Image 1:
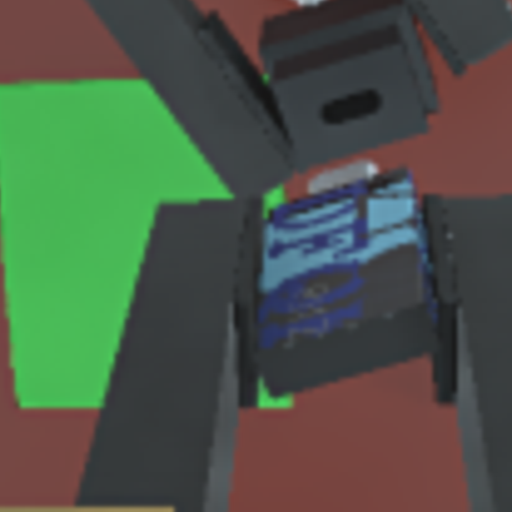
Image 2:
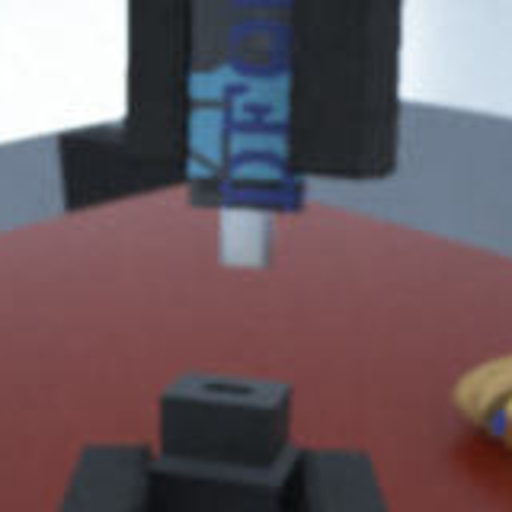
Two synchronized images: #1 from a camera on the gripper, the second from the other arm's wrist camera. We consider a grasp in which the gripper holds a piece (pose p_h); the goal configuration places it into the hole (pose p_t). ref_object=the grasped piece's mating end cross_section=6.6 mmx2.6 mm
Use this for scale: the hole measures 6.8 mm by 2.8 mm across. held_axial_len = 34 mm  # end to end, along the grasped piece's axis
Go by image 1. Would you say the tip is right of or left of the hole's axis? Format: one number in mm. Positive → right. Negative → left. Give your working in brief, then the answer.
Tip at (343, 178), hole at (351, 107)
Gap along the axis ≈ 15.8 mm
Pushed straight in, it lands at (343, 123)
Its miss has a component of 8.4 px left
Scale that way ≈ 9.35 px/mm
Offset = 8.4 / 9.35 = 0.9 mm
So: -0.9

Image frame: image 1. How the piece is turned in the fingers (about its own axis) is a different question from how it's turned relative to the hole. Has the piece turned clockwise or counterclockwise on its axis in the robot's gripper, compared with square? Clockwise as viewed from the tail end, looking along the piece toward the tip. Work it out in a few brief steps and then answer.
Across its tip, its midline runs from (312, 188) to (375, 168)
Square in the fingers, that would run from (310, 179) to (377, 178)
So it's rolled about 18° counterclockwise
So: Counterclockwise

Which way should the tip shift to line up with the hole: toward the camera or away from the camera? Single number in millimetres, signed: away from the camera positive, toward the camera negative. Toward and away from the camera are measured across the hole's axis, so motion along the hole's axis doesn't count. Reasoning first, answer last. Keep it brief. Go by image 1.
Image 1: tip at (343, 178), hole at (351, 107)
Image 2: tip at (245, 264), hole at (227, 388)
Let g be the gap along the axis, d the offset away from image 1's camera, and s the offset to the right in image 1
s ≈ -0.9 mm
In image 1 it looks 6.9 mm out along the axis: 0.33 g + 0.95 d + 0.01 s = 6.9
In image 2 it looks 15.4 mm out along the axis: 0.95 g + 0.26 d + 0.16 s = 15.4
Solving: g = 15.9 mm, d = 1.8 mm
So: -1.8

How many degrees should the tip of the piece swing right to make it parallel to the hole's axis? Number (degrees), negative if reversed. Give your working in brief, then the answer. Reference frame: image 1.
Tip at (343, 178)
30 mm back along its center line: (346, 325)
If it were straight, that would be at (345, 322)
The difference has a component of 0.9 px right
At about 12.85 px/mm, that's 0.9 / 12.85 = 0.1 mm
Its tail end leans asin(0.1 / 30) = 0° that way
So: 0
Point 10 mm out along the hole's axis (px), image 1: (352, 140)
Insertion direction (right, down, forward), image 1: [0.04, -0.46, 0.89]
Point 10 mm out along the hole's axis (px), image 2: (229, 311)
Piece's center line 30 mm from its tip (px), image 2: (252, 19)
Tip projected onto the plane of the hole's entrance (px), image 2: (241, 386)

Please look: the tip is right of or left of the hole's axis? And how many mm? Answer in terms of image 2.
Right, 1.7 mm

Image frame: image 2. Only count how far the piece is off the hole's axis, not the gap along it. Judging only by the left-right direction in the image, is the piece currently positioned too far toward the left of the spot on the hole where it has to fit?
No
